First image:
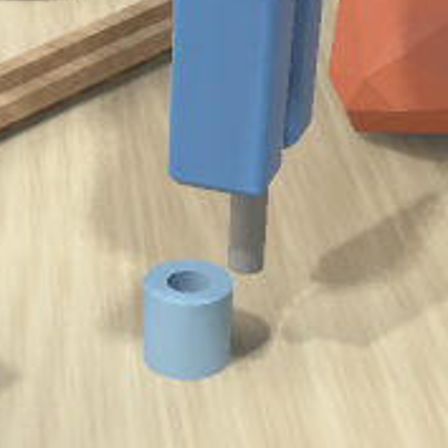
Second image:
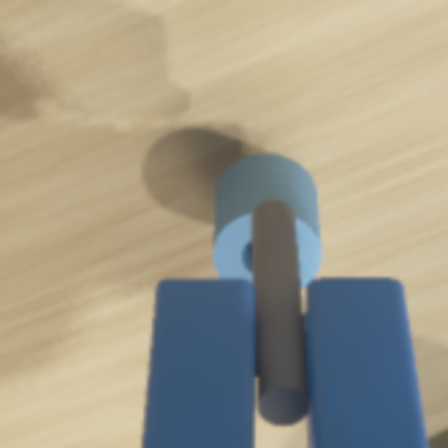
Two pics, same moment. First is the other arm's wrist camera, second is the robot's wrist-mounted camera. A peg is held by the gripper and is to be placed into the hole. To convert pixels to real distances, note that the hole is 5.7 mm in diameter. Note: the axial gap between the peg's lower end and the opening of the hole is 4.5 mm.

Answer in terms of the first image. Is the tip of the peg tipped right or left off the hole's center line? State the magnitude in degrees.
0 degrees
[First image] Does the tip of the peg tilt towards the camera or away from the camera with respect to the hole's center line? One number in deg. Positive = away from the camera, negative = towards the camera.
1
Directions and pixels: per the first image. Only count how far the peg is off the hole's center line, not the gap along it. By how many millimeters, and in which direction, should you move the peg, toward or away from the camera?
2.9 mm away from the camera
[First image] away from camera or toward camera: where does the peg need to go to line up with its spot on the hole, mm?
away from camera, 2.9 mm
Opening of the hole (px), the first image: (188, 281)
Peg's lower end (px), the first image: (245, 265)
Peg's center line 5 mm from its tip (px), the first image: (247, 232)
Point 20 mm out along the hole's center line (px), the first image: (191, 147)
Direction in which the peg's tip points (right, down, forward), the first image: [0.02, 0.83, 0.55]
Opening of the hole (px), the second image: (267, 256)
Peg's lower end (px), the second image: (273, 219)
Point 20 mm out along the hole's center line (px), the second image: (269, 373)
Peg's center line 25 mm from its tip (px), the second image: (281, 371)
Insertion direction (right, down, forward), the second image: [-0.02, -0.64, 0.77]
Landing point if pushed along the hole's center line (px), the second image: (272, 195)
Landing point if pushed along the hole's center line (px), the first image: (244, 294)
